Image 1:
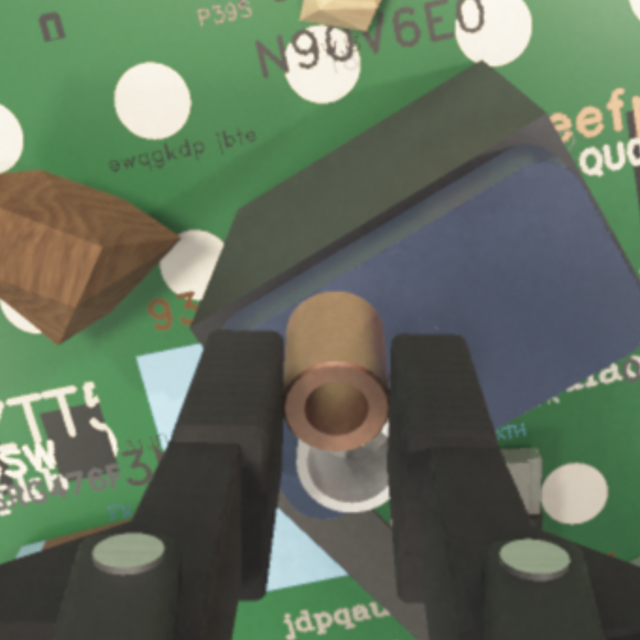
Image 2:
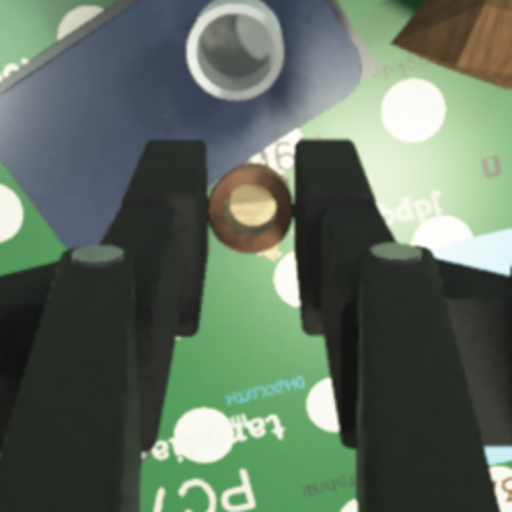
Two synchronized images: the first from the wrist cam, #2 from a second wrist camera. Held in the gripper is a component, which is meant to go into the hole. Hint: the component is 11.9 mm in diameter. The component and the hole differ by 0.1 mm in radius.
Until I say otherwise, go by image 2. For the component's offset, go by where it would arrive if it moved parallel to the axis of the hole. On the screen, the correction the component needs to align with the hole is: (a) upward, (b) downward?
(a) upward

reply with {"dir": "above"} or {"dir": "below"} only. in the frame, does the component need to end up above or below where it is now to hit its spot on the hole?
{"dir": "above"}

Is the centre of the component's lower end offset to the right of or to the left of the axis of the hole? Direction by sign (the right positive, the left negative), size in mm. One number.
2.6

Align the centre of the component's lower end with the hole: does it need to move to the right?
No

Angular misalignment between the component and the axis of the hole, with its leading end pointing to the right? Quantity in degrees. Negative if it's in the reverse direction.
1

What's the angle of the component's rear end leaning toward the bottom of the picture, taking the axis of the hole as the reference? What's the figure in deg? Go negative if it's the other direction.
-11

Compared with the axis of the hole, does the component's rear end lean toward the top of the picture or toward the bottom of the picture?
Up
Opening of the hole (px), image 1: (351, 462)
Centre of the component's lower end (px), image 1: (335, 334)
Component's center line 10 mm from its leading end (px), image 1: (335, 378)
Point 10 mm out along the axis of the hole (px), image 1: (352, 496)
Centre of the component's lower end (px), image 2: (253, 202)
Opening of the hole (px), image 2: (235, 52)
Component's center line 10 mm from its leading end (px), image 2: (251, 207)
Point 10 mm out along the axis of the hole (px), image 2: (234, 61)
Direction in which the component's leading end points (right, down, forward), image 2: [-0.01, -0.05, 1.00]
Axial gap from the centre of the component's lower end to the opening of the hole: 9.1 mm
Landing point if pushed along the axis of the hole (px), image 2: (253, 186)
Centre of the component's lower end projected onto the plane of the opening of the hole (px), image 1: (335, 311)

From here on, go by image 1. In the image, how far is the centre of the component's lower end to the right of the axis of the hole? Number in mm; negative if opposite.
-2.2

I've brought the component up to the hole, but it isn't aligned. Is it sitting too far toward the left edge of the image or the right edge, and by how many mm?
The left edge, 2.2 mm
